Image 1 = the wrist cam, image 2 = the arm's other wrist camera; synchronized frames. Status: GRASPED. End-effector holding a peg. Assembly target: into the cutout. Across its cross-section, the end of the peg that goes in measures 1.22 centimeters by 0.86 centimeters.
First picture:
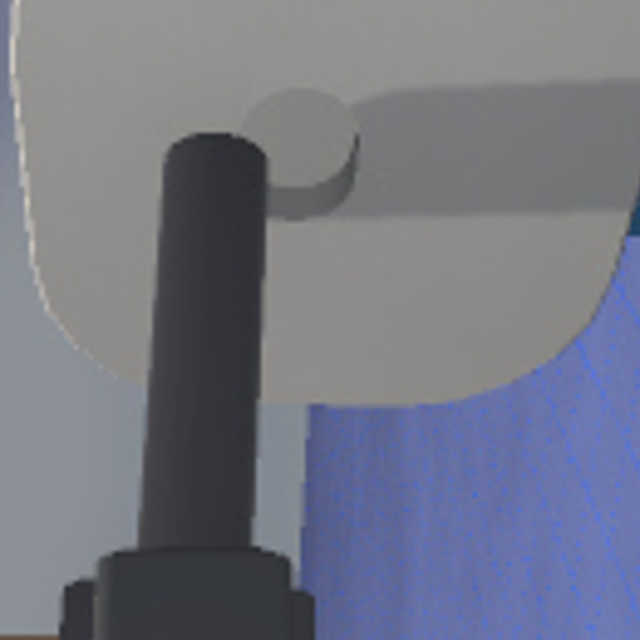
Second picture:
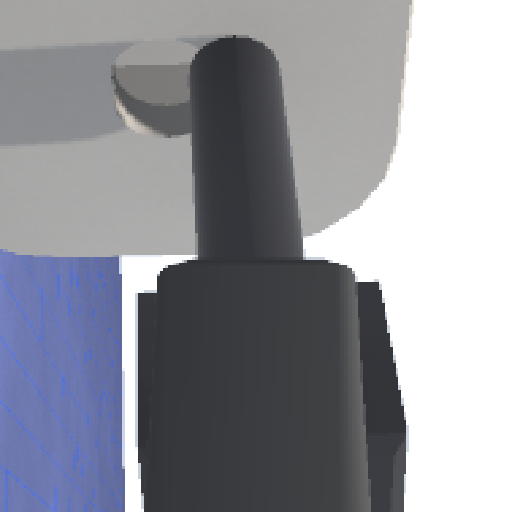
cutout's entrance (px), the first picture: [298, 157]
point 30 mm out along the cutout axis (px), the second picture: [164, 352]
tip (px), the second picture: [235, 93]
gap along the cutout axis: 1.7 mm
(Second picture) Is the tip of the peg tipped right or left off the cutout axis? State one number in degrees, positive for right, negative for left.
-1
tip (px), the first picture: [216, 179]
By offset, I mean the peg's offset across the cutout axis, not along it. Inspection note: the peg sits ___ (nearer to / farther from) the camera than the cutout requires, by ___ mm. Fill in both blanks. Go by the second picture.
Nearer to, 1.1 mm
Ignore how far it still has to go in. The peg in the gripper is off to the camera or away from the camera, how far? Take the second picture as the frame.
To the camera, 1.1 mm.
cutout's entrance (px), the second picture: [164, 90]
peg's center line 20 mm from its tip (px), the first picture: [204, 396]
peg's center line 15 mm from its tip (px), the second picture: [243, 186]
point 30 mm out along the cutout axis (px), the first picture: [302, 432]
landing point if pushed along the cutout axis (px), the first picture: [216, 166]
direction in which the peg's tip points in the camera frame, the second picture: [-0.05, -0.64, 0.76]
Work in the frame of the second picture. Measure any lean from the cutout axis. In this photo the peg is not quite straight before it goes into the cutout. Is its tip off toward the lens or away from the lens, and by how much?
Away from the lens, 15°
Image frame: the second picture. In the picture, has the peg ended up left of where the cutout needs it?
No
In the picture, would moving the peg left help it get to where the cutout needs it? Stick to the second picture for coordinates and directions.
Yes
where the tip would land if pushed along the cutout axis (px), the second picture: [234, 80]
